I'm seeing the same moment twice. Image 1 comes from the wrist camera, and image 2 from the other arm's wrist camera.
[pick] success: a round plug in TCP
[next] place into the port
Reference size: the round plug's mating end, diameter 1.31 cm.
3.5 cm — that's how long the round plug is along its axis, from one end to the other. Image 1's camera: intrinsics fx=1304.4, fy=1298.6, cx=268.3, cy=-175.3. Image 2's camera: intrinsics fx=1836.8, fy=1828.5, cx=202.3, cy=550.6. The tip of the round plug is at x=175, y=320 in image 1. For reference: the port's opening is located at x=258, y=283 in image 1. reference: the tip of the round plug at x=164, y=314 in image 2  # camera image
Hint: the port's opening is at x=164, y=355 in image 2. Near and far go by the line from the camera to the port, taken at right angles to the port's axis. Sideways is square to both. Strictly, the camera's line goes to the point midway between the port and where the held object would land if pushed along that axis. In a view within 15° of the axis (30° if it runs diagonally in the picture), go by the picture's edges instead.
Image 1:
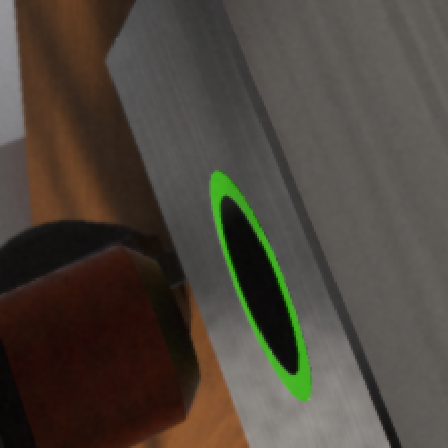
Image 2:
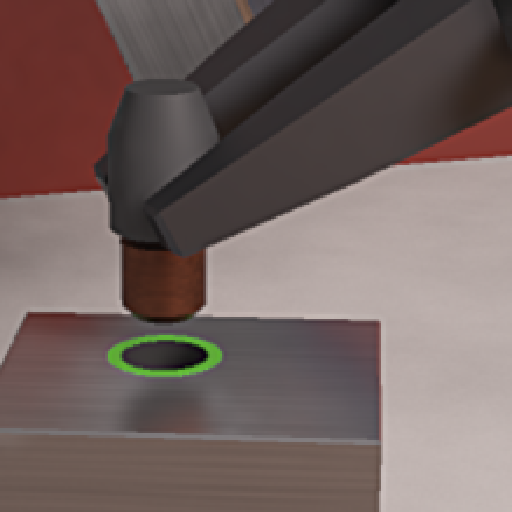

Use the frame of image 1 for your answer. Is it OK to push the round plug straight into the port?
Yes. It's lined up and straight, so slide it straight in.
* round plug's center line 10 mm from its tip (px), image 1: x=44, y=379
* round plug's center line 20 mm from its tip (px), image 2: x=162, y=186
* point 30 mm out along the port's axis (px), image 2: x=162, y=164
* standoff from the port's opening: 6.7 mm
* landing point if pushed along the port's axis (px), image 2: x=164, y=355
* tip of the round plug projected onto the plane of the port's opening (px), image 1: x=258, y=283
